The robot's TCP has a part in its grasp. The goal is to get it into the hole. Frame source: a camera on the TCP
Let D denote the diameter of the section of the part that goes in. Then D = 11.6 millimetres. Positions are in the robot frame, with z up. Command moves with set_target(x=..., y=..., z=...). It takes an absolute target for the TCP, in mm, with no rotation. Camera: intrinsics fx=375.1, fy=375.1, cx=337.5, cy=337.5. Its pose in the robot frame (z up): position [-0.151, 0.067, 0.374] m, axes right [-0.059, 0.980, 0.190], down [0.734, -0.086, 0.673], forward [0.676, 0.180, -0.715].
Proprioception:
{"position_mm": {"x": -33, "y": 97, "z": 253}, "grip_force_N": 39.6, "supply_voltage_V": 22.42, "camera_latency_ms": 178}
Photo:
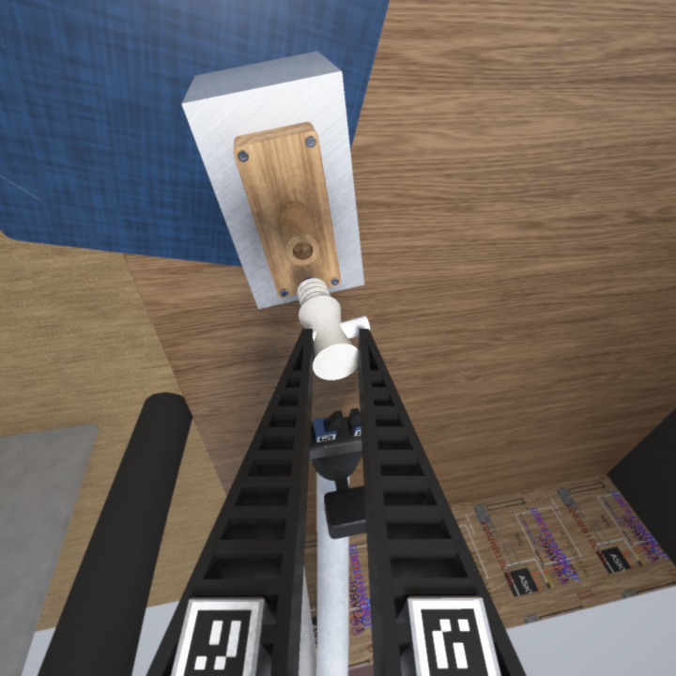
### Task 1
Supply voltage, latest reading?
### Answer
22.42 V
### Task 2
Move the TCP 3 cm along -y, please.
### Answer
set_target(x=-33, y=67, z=253)
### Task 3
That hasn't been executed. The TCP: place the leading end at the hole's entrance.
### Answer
set_target(x=-37, y=97, z=226)
